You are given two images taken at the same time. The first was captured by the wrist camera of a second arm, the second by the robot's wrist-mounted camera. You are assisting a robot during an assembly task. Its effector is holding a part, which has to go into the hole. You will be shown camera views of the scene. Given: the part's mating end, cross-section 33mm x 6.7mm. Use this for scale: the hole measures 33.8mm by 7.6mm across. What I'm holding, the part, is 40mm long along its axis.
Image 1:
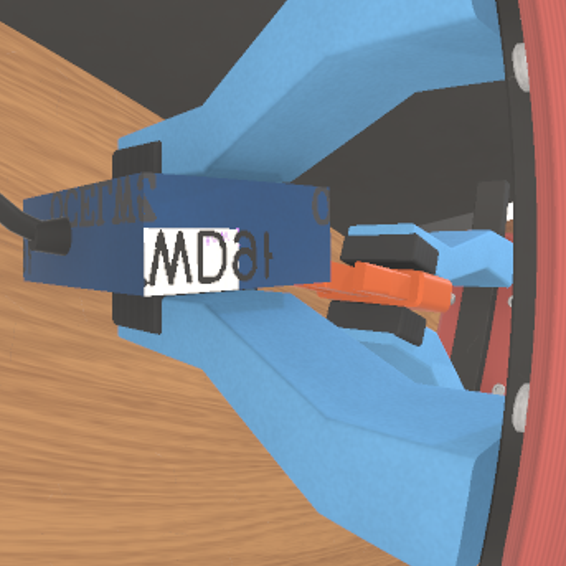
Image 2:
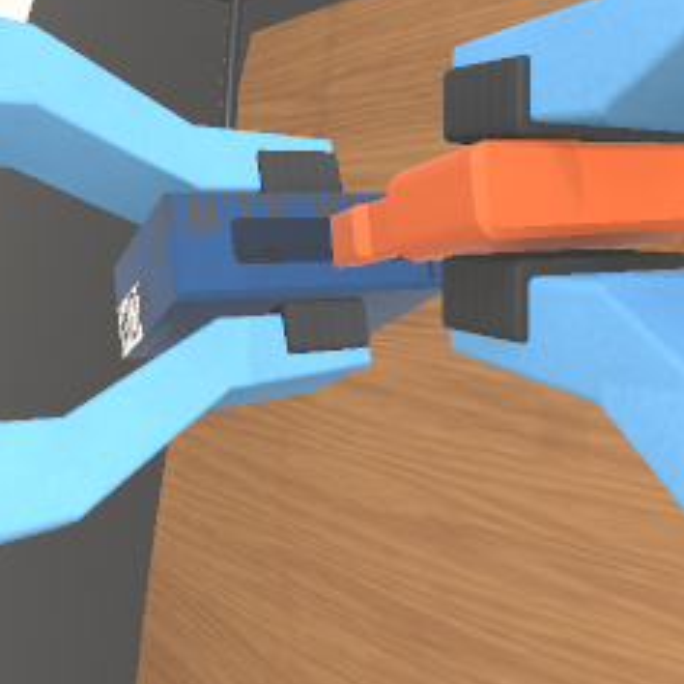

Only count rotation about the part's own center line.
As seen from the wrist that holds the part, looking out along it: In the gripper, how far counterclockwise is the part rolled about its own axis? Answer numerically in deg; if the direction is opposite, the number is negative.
2

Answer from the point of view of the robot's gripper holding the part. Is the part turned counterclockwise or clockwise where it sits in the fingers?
counterclockwise

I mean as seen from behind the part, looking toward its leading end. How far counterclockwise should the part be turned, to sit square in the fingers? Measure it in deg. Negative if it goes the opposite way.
-2
